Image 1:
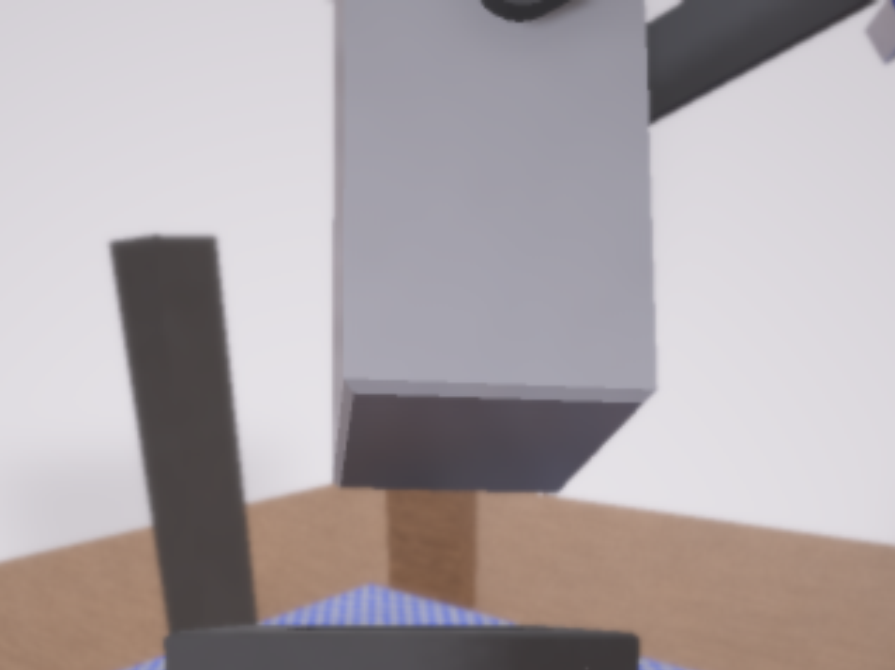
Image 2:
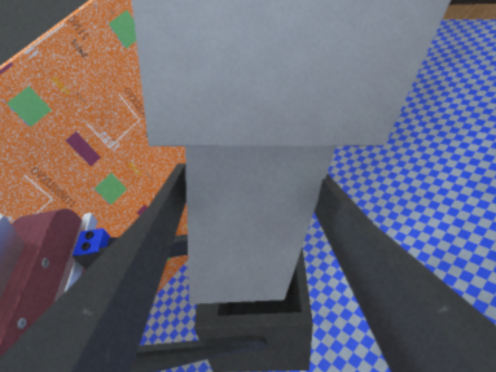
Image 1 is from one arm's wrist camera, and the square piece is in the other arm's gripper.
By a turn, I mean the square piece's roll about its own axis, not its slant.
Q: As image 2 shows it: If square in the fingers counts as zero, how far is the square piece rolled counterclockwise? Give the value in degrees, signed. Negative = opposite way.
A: 4
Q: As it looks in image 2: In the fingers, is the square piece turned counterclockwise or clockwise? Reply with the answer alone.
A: Counterclockwise
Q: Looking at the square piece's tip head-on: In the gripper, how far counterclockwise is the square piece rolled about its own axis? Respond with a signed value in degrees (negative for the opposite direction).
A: -4
